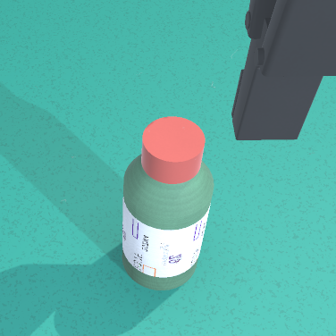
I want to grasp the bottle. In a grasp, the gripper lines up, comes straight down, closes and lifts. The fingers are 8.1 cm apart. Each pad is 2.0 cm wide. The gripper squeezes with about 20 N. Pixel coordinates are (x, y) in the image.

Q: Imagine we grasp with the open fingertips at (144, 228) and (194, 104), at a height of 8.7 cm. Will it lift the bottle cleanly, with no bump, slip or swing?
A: Yes
